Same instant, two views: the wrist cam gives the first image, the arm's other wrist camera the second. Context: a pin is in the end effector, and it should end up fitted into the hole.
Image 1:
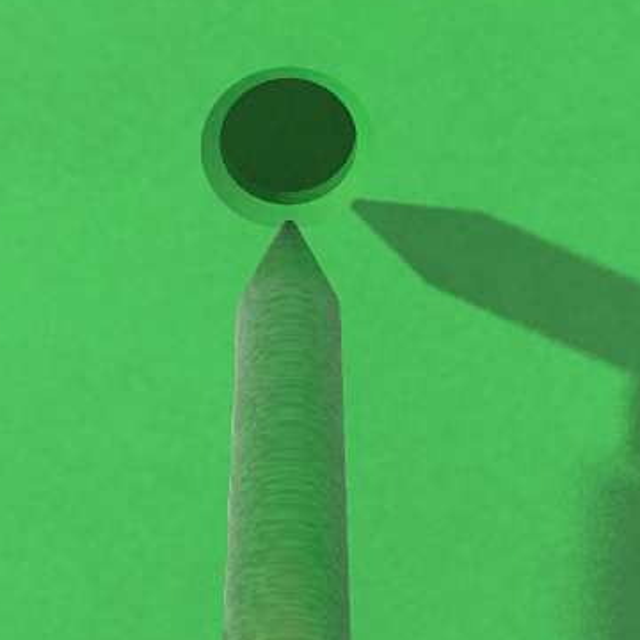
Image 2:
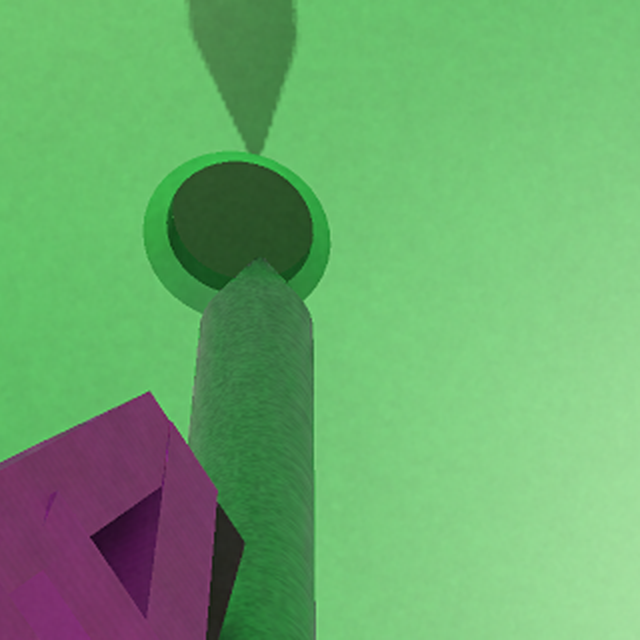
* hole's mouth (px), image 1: (288, 149)
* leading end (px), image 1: (289, 226)
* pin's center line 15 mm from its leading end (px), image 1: (288, 400)
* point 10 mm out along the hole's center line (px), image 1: (288, 224)
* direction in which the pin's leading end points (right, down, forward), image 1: [0.00, -0.50, 0.86]
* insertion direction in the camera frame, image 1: [0.00, -0.37, 0.93]
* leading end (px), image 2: (259, 264)
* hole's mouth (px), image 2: (236, 237)
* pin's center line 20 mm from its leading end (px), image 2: (250, 454)
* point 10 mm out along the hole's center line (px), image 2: (202, 331)
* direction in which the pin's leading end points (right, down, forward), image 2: [-0.07, -0.25, 0.96]
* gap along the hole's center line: 5.1 mm
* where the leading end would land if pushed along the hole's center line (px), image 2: (275, 218)
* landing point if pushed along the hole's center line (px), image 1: (288, 187)
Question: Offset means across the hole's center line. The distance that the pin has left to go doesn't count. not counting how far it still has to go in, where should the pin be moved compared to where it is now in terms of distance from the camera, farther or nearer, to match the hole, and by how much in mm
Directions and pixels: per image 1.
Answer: nearer, 2.3 mm
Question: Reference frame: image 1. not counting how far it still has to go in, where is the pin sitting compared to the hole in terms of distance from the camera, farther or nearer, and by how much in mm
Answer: farther, 2.3 mm
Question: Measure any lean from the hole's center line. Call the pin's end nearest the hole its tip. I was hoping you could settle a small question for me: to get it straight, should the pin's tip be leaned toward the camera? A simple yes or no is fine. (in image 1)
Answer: No
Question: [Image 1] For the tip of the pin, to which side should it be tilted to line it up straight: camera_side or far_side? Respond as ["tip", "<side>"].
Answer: ["tip", "far_side"]
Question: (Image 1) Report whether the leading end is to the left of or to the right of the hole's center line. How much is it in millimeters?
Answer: 0.0 mm
